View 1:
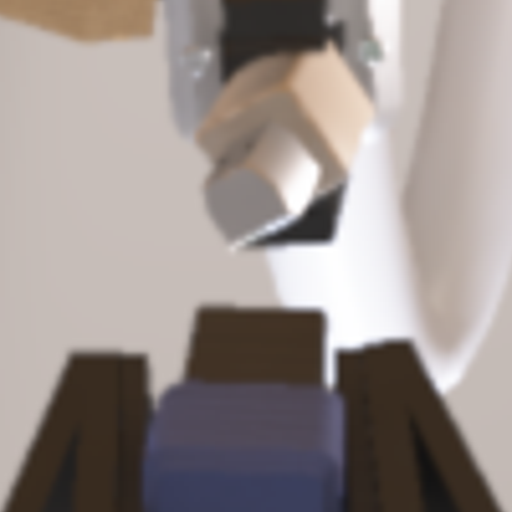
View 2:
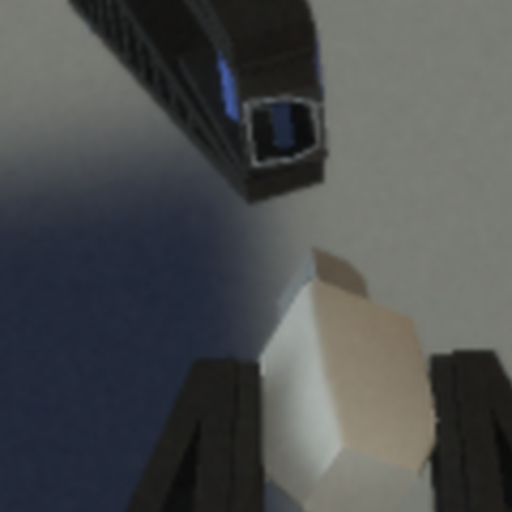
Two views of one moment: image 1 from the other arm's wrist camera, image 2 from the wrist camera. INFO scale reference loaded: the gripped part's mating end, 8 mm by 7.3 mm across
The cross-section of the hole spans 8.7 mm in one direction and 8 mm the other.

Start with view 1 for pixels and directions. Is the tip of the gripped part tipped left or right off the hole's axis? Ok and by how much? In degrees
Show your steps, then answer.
Tip at (243, 204)
30 mm back along its center line: (302, 98)
If it were straight, that would be at (262, 88)
The difference has a component of 40.9 px right
At about 8.62 px/mm, that's 40.9 / 8.62 = 4.7 mm
Its rear end leans asin(4.7 / 30) = 9° that way, so its tip points left
=> left, 9°

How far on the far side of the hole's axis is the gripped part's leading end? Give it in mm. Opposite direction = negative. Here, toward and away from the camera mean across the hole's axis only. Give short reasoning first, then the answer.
View 1: tip at (243, 204), hole at (262, 359)
View 2: tip at (323, 285), hole at (283, 129)
Let g be the gap along the axis, d the offset away from view 1's camera, and s the offset to the right in view 1
s ≈ -3.6 mm
In view 1 it looks 15.2 mm out along the axis: 0.54 g - 0.84 d - 0.02 s = 15.2
In view 2 it looks 0.8 mm across the axis (right is positive): -1.0 d - 0.05 s = 0.8
Solving: g = 27.1 mm, d = -0.6 mm
=> -0.6

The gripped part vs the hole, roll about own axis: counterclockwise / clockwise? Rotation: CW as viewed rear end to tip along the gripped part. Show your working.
Across its tip, its midline runs from (223, 175) to (263, 233)
Matched to the hole, that would run from (243, 171) to (243, 237)
So it's rolled about 34° clockwise
=> clockwise

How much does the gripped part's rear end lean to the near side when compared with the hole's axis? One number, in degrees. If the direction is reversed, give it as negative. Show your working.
Tip at (243, 204)
30 mm back along its center line: (302, 98)
If it were straight, that would be at (262, 88)
The difference has a component of 3.2 px to the far side
At about 7.9 px/mm, that's 3.2 / 7.9 = 0.4 mm
Its rear end leans asin(0.4 / 30) = 1° that way, so its tip points to the near side
=> -1
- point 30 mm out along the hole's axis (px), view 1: (280, 202)
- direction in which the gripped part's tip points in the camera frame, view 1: [-0.25, 0.21, -0.95]
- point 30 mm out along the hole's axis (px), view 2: (314, 278)
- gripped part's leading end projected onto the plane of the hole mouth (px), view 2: (294, 151)
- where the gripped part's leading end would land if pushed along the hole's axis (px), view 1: (220, 347)

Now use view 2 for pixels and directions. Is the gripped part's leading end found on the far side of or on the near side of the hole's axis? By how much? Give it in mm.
far side, 3.6 mm

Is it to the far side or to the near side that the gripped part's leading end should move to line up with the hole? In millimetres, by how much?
near side, 3.6 mm
